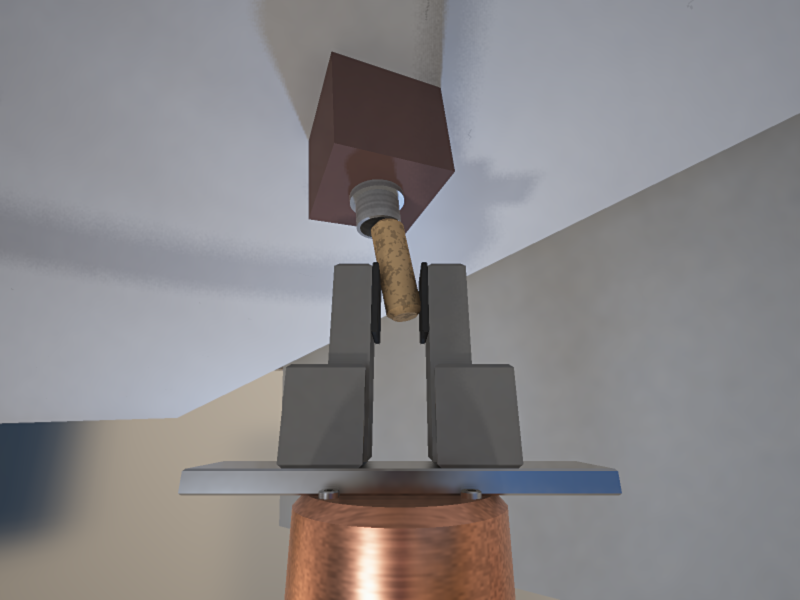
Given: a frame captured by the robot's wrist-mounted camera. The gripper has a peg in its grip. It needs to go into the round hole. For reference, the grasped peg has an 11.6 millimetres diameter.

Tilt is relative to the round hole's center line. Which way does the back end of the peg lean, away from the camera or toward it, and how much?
Toward the camera, 2 degrees.

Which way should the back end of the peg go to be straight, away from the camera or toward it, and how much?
Away from the camera, 2 degrees.

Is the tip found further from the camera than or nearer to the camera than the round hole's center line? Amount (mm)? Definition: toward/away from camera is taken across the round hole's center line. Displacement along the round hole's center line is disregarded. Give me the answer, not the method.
3.7 mm nearer

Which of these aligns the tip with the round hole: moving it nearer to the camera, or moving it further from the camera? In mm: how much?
3.7 mm further

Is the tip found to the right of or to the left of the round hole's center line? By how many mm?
2.7 mm right

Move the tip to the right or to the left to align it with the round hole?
left
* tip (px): [386, 225]
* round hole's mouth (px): [379, 227]
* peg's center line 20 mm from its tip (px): [396, 275]
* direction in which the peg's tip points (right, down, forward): [-0.18, -0.91, 0.38]
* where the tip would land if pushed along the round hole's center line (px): [386, 221]
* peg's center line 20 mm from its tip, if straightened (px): [390, 276]
